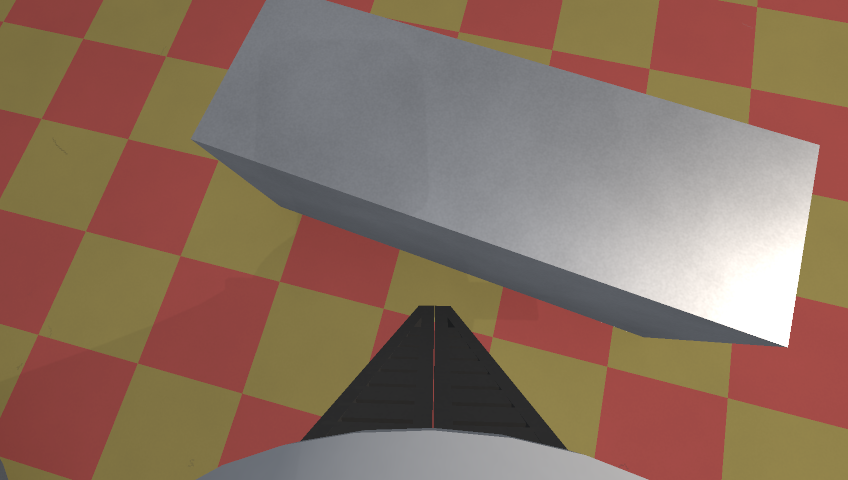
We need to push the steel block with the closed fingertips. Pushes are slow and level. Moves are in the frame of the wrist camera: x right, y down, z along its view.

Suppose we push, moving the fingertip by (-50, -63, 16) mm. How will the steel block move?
It slides, and turns clockwise by about 15° (seen from above).

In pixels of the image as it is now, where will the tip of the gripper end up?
(281, 115)

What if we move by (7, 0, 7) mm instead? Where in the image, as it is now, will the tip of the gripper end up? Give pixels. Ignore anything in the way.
(457, 314)

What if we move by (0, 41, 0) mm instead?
(435, 463)
